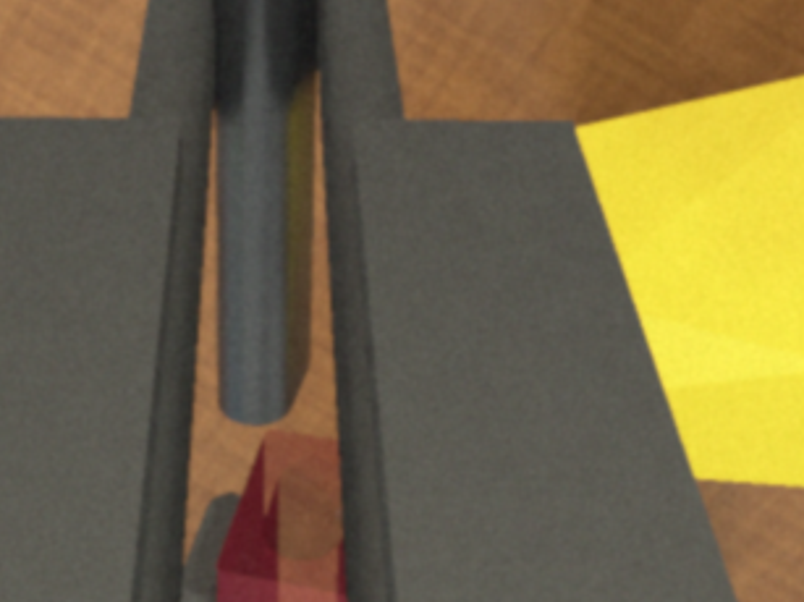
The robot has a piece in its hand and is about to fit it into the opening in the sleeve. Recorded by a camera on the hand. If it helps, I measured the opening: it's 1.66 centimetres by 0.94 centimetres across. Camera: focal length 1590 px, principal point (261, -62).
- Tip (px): (264, 382)
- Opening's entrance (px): (309, 507)
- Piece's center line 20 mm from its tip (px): (265, 234)
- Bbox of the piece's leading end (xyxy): [222, 342, 306, 426]
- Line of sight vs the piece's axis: 51 deg
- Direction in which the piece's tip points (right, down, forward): [0.00, 0.92, 0.40]
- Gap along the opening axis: 17.9 mm
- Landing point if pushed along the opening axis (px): (266, 503)
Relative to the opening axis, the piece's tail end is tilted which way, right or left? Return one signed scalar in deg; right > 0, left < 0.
1
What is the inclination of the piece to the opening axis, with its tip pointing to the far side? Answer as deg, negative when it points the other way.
-1
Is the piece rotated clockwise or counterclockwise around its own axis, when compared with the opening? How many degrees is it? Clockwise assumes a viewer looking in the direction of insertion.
2 deg clockwise
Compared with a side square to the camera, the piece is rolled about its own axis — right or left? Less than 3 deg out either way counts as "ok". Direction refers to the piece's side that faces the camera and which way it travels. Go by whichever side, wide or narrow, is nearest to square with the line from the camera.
Left
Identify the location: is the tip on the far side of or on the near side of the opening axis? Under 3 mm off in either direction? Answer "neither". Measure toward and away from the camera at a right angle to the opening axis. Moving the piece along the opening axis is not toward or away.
neither
